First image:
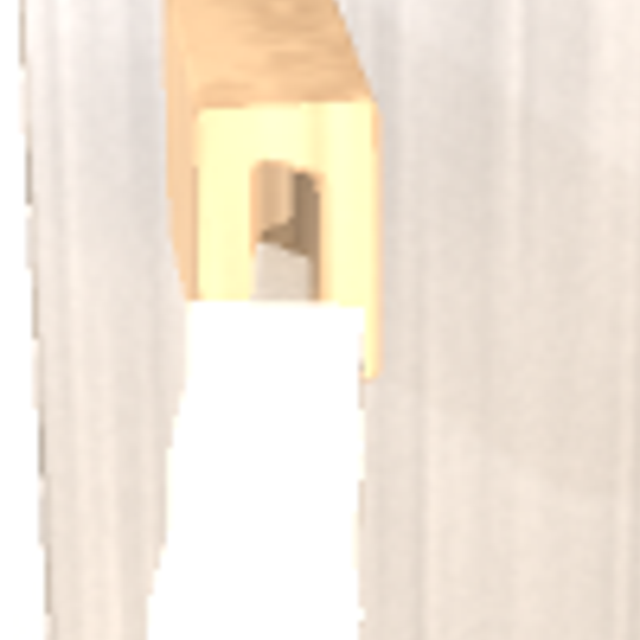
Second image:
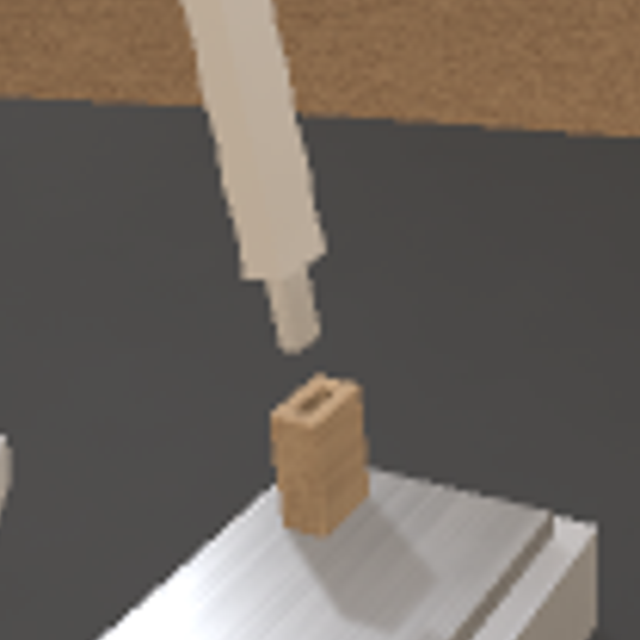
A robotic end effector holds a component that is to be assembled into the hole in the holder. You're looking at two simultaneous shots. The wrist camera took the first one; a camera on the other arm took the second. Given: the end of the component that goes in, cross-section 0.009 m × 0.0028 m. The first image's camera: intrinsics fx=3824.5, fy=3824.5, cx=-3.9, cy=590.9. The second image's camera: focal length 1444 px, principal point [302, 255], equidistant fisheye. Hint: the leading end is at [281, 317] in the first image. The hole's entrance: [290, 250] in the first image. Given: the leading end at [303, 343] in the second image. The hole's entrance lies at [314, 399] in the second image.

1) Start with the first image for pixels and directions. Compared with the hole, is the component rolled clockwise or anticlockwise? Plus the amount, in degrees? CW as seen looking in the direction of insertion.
Clockwise, 2.8 deg

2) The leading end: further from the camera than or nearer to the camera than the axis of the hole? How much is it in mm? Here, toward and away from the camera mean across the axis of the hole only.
Nearer, 0.8 mm

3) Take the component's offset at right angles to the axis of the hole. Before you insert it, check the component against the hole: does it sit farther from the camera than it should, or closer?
Closer

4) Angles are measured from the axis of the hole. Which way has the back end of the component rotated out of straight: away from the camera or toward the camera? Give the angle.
Toward the camera, 2.3°

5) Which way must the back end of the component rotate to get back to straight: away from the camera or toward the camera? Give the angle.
Away from the camera, 2.3°

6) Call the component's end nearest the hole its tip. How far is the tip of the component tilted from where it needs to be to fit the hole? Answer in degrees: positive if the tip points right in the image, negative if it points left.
+7.2°
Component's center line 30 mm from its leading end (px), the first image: [262, 577]
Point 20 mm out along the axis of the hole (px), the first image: [335, 400]
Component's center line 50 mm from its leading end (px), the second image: [240, 58]
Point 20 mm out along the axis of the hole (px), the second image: [303, 294]
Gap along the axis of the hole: 10.3 mm
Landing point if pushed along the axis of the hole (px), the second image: [308, 396]
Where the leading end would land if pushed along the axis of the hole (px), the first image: [260, 243]

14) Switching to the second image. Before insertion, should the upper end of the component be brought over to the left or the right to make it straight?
right

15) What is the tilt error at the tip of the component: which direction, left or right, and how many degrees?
Right, 5.9°

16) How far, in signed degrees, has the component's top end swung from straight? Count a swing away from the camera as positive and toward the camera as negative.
+4.7°

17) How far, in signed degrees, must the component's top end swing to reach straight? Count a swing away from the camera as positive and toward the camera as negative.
-4.7°
